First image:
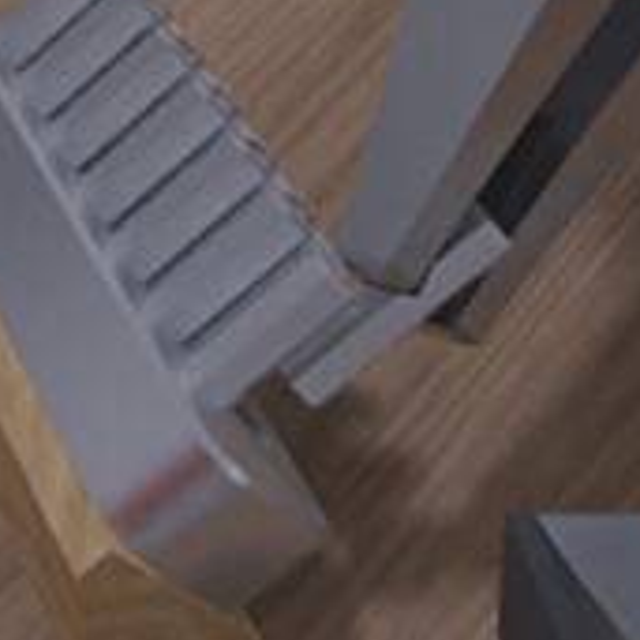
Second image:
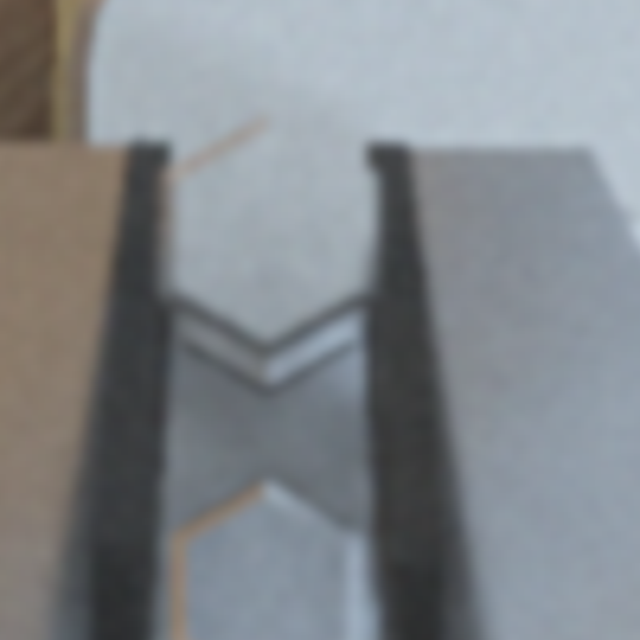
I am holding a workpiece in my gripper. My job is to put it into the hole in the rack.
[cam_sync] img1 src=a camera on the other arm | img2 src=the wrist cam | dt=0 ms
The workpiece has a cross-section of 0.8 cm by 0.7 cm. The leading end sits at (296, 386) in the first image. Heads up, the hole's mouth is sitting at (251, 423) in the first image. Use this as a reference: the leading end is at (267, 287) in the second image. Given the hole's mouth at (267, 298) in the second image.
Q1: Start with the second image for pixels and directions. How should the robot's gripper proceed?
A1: It's lined up and straight, so slide it straight in.
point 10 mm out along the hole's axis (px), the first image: (314, 370)
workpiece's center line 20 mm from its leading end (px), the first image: (425, 279)
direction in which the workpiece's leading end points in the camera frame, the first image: [-0.73, 0.64, 0.24]
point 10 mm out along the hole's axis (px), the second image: (267, 285)
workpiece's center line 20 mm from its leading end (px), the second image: (268, 255)
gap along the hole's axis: 7.1 mm
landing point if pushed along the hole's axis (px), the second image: (267, 296)
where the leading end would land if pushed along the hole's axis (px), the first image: (251, 423)
